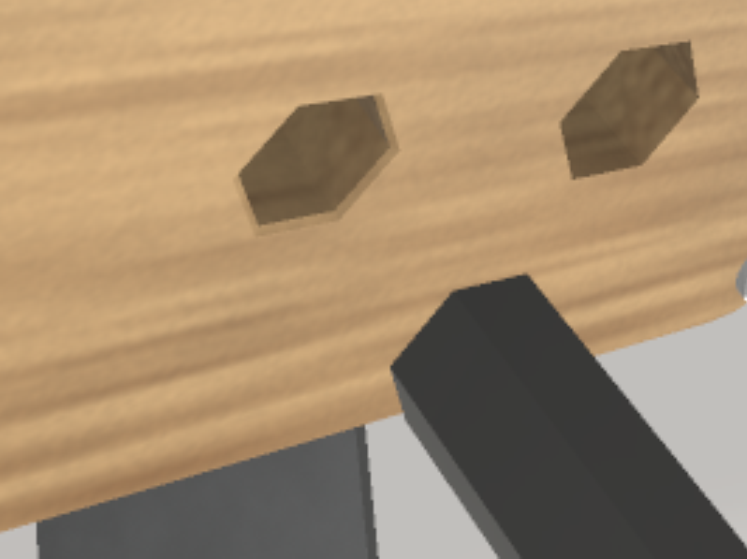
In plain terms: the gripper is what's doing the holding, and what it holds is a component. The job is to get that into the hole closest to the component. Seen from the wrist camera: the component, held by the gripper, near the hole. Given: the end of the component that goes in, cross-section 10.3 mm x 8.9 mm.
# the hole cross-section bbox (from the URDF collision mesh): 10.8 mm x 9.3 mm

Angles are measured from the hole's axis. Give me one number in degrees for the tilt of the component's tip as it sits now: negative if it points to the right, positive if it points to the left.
+2°
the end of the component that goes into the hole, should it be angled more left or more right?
right
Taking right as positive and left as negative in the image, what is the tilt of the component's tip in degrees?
-2°
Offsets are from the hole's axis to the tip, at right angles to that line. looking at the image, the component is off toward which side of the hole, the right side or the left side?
the right side
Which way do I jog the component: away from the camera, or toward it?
away
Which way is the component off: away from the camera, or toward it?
toward
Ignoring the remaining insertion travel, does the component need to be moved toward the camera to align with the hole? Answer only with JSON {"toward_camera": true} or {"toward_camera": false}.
{"toward_camera": false}
